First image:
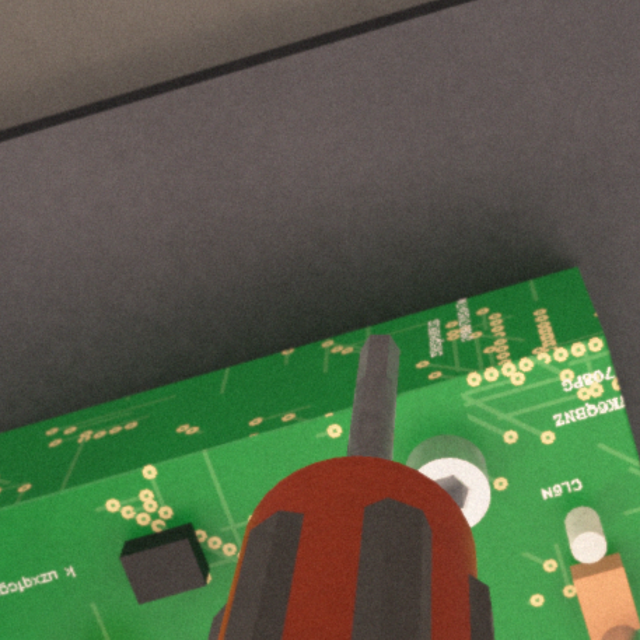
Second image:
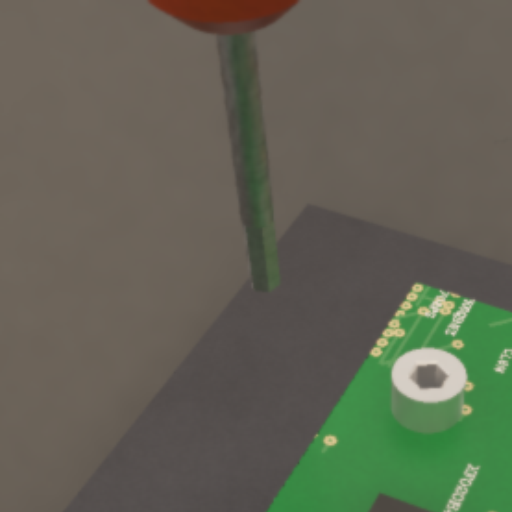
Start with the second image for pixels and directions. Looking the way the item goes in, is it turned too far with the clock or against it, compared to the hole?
With it

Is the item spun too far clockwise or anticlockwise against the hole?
clockwise

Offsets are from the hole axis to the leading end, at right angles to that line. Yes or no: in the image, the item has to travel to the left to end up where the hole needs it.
No

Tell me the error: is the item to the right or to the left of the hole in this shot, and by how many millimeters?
To the left, 19.7 millimeters

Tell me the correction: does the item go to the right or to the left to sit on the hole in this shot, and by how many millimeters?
To the right, 19.7 millimeters

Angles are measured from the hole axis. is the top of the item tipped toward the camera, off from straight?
yes

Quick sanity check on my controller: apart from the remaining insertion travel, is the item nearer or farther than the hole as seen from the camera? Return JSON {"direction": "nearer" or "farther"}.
{"direction": "farther"}
